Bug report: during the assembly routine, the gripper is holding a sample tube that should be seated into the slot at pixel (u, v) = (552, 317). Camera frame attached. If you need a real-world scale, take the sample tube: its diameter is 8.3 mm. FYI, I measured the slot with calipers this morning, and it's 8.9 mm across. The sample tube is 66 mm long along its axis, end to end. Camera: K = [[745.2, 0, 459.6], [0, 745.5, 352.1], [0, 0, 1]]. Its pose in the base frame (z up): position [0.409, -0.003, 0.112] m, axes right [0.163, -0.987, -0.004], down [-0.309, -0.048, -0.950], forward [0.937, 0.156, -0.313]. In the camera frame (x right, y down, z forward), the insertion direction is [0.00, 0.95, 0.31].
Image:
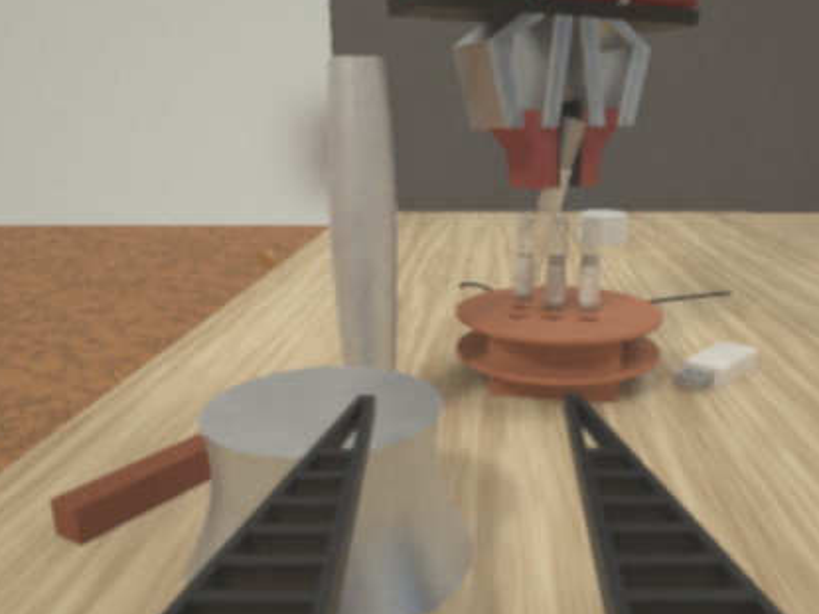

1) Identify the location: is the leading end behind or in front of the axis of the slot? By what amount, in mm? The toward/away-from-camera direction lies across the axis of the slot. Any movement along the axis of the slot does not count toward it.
Can't tell exactly from this view: probably between 7 mm in front and 6 mm behind. A closer look or another angle would help.
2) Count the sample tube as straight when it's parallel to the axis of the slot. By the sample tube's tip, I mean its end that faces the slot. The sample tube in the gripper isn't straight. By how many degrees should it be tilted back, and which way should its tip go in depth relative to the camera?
15°, tip toward the camera
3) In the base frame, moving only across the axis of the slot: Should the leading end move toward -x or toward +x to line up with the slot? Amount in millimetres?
Hard to tell from this view: somewhere between 3 mm -x and 10 mm +x. A closer look or another angle would help.
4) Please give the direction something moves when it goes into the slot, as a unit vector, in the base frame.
[0.00, 0.00, -1.00]
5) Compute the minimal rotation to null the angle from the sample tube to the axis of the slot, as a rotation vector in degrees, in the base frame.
[-15, 14, 0]
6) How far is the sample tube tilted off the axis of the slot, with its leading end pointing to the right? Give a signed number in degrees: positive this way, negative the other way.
-14
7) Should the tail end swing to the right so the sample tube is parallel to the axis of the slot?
No
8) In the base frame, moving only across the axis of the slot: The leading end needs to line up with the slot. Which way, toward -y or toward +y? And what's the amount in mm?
11 mm -y
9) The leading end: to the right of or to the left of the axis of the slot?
Left
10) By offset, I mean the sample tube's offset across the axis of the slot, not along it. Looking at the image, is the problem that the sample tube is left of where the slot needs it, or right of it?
It's left of it.
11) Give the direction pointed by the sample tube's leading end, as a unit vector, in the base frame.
[0.24, 0.25, -0.94]
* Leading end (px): (527, 280)
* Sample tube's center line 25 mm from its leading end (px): (543, 224)
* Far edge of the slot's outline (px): (552, 314)
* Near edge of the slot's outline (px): (552, 320)
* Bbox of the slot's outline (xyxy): [541, 314, 563, 320]
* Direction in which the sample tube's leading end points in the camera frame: [-0.20, 0.81, 0.55]
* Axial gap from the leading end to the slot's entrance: 15 mm
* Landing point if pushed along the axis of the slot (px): (526, 316)
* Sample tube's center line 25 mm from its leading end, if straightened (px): (528, 218)
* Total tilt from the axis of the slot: 20°
